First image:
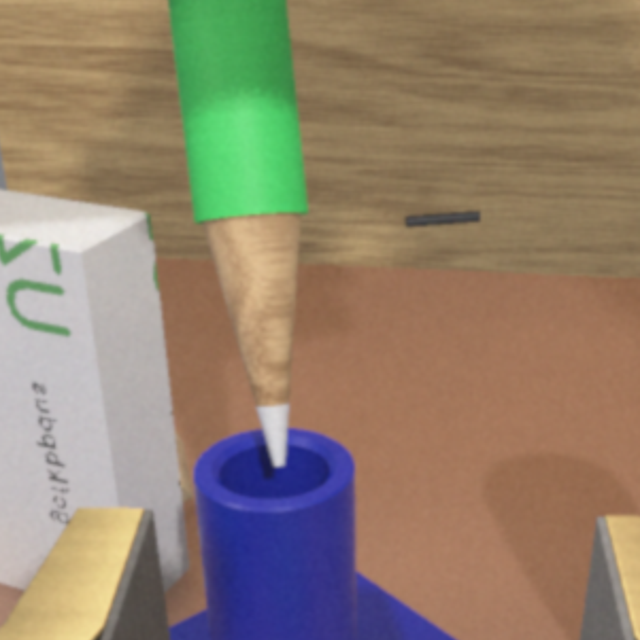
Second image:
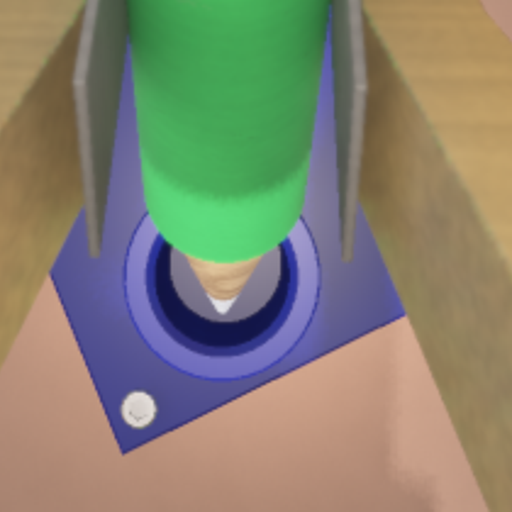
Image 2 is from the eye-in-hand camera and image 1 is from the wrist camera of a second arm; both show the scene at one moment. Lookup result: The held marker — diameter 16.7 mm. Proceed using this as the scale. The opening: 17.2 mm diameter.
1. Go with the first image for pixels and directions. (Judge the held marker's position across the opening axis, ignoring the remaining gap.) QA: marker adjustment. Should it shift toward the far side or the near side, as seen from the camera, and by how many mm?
Far side, 3.4 mm
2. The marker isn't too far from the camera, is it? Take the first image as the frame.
No, it isn't.
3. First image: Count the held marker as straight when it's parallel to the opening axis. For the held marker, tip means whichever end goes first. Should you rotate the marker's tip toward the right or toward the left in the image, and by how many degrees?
Toward the left, 3°
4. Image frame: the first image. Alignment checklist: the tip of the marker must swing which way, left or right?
left
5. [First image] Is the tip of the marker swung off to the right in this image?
Yes.
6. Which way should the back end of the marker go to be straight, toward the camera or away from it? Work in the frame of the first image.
Toward the camera, by 23°.
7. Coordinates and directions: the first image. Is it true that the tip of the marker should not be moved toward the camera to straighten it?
Yes
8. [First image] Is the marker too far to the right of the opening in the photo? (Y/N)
Y
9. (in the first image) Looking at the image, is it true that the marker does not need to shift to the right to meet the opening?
Yes
